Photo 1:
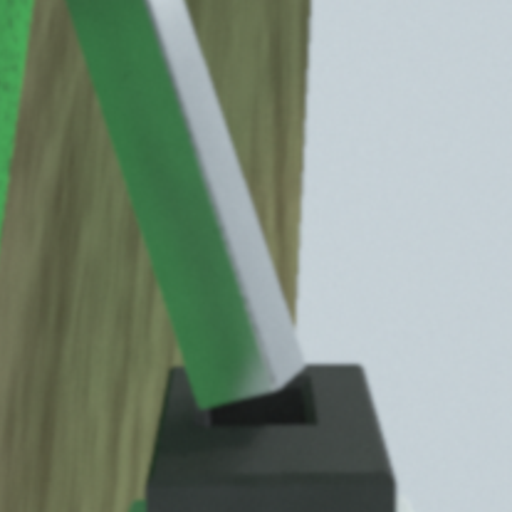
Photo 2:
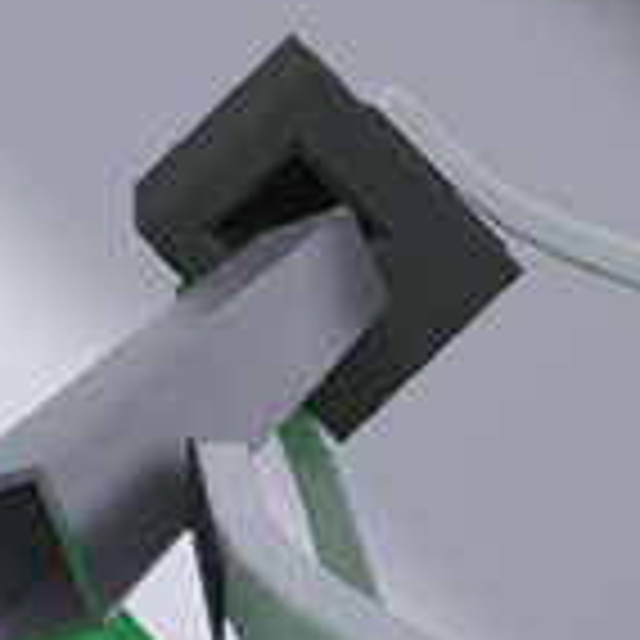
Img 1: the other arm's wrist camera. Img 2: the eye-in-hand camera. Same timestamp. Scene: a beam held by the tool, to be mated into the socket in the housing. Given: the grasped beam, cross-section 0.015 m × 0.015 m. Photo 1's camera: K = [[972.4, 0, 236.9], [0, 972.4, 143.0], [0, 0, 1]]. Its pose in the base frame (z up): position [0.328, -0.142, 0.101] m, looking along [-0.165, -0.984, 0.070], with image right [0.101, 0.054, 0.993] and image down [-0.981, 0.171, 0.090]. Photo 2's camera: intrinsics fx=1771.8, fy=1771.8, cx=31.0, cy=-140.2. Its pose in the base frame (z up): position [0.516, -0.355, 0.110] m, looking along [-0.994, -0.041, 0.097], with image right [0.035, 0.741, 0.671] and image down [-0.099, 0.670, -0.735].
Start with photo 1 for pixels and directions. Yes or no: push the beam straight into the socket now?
No. Swing the beam's back end 18° to the right and 14° nearer to the camera, pivoting on its tip. Roll it 20° anticlockwise, as seen from its back end. Move the beam 5 mm further from the camera. Then slide it straight in.
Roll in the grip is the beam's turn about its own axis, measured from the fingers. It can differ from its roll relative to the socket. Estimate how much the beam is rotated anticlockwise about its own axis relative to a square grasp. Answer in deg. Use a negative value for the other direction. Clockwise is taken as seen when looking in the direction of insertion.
24
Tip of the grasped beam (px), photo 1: (253, 386)
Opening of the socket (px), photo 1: (255, 399)
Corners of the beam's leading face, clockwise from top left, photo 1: (196, 410), (232, 383), (307, 363), (278, 389)
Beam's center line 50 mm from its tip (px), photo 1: (159, 104)
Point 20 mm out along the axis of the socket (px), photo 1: (252, 288)
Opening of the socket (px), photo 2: (294, 236)
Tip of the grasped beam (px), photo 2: (322, 270)
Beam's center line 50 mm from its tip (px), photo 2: (206, 377)
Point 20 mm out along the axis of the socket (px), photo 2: (309, 266)
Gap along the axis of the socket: 5 mm
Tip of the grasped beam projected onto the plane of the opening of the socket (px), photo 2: (318, 263)
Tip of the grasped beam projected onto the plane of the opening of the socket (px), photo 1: (254, 412)
